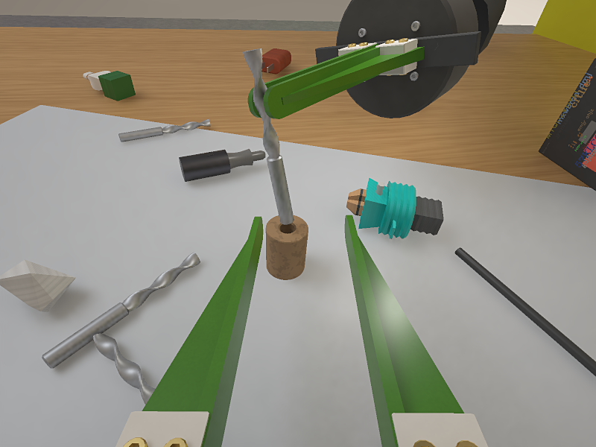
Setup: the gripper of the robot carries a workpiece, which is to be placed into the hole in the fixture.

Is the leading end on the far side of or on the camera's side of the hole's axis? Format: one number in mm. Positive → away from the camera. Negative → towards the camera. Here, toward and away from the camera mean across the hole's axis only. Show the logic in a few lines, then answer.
Leading end at (287, 221), hole at (287, 227)
Gap along the axis ≈ 3.9 mm
Pushed straight in, it lands at (287, 227)
Its miss has a component of 0.0 px towards the camera
Scale that way ≈ 1.32 px/mm
Offset = 0.0 / 1.32 = 0.0 mm
Final answer: 0.0
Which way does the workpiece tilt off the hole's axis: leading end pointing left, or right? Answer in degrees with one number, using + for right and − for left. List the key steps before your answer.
Leading end at (287, 221)
50 mm back along its center line: (267, 123)
If it were straight, that would be at (291, 129)
The difference has a component of 25.3 px left
At about 2.42 px/mm, that's 25.3 / 2.42 = 10.5 mm
Its back end leans asin(10.5 / 50) = 12° that way, so its leading end points right
Final answer: 12
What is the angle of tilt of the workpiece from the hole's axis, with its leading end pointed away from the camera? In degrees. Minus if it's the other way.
-9
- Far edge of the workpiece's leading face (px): (287, 218)
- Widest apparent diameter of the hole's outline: 15 px
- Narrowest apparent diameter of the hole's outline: 10 px
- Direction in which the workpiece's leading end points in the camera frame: [0.15, 0.83, 0.53]
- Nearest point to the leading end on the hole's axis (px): (287, 221)
